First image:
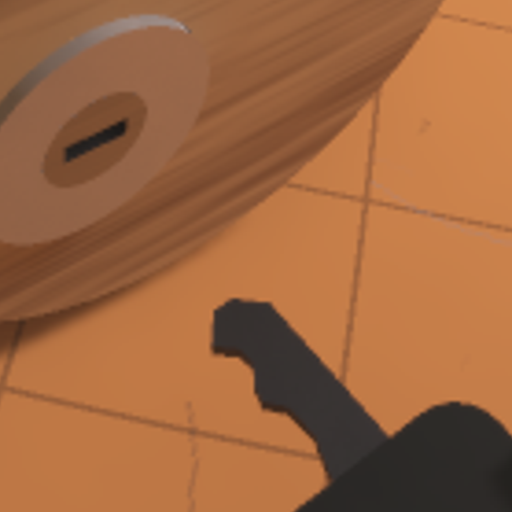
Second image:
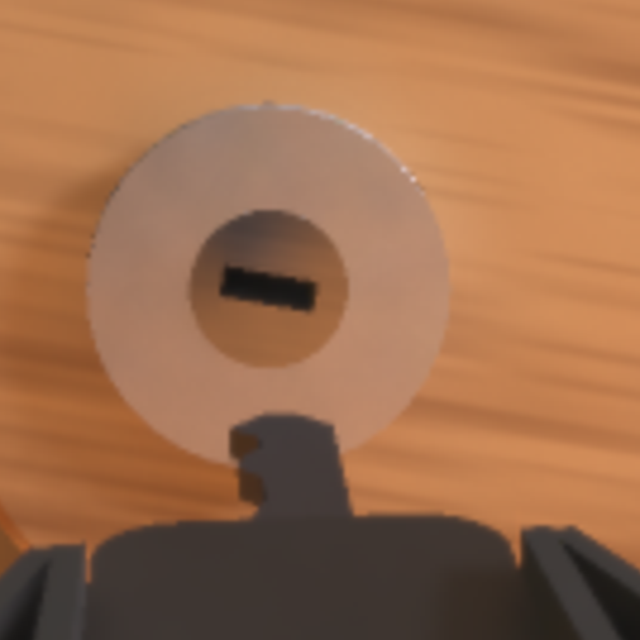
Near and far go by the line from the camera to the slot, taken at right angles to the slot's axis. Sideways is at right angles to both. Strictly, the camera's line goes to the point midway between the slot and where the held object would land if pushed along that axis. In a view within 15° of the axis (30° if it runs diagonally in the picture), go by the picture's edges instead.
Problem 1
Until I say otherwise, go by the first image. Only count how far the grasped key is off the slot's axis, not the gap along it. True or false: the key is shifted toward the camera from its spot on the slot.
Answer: False
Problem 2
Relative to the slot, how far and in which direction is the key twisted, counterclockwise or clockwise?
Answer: It's twisted 12° counterclockwise.
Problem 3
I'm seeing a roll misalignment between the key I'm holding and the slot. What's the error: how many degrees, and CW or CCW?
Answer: 12° CCW
